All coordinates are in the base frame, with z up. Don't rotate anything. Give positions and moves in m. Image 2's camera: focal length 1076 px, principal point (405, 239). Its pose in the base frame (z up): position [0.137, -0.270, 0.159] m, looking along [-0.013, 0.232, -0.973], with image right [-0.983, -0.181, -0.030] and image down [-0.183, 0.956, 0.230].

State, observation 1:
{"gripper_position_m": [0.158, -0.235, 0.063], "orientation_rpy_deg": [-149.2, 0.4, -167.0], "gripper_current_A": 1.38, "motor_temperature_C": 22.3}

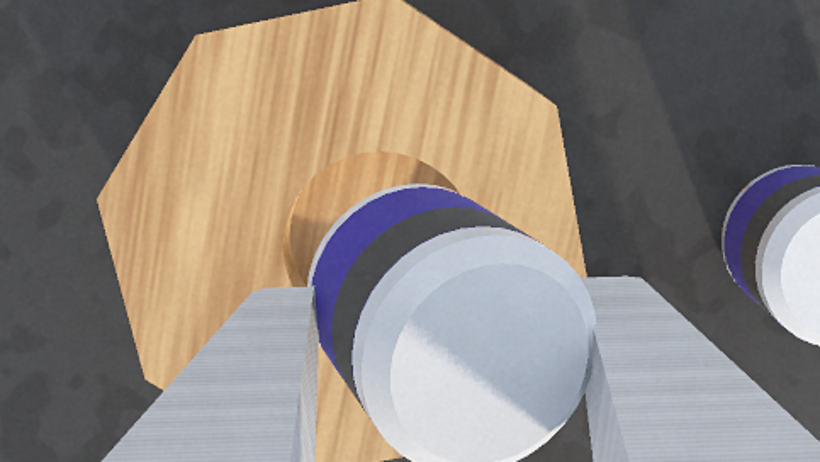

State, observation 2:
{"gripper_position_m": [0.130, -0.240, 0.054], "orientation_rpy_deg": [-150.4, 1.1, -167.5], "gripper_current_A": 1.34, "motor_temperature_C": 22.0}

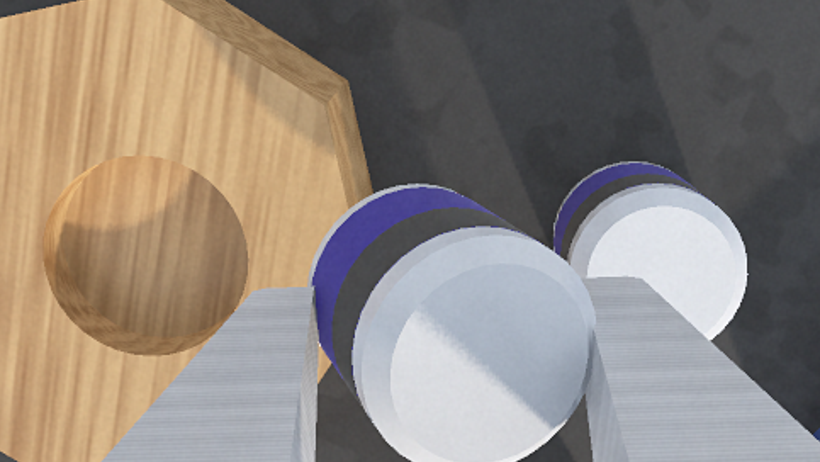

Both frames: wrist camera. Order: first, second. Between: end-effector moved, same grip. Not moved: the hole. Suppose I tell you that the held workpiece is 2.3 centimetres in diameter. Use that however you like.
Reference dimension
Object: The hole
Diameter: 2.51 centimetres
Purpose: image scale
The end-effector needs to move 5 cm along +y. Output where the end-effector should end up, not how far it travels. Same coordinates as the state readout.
[0.130, -0.190, 0.054]

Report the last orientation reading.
[-150.4, 1.1, -167.5]

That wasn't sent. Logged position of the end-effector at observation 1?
[0.158, -0.235, 0.063]
